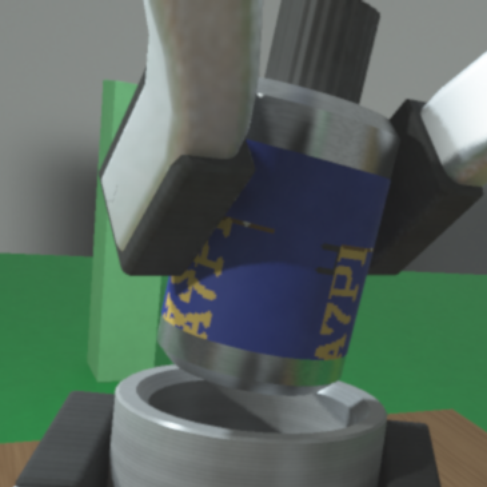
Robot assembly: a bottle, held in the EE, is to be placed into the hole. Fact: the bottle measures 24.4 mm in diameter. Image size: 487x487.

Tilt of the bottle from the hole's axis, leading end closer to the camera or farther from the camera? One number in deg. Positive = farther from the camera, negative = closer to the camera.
1
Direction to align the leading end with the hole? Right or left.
right
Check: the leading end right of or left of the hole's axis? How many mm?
2 mm left
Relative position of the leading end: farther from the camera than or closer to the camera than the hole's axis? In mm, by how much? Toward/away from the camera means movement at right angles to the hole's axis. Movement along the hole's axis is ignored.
6 mm closer
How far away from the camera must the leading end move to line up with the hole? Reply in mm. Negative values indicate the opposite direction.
6
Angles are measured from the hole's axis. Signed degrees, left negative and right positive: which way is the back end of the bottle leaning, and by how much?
+6°
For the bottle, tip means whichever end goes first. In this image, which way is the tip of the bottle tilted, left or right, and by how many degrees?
Left, 6 degrees
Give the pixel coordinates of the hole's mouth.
x=257, y=395
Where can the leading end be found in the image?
x=248, y=369
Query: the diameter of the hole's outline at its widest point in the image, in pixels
209
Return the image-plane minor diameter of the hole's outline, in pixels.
57
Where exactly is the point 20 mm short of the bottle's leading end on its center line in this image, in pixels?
x=282, y=222
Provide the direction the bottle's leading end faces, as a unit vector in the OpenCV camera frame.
[-0.25, 0.96, 0.15]
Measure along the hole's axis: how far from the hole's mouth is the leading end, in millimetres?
5 mm
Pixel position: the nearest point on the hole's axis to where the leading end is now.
x=261, y=360
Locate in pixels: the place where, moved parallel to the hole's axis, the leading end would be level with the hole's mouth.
x=244, y=406
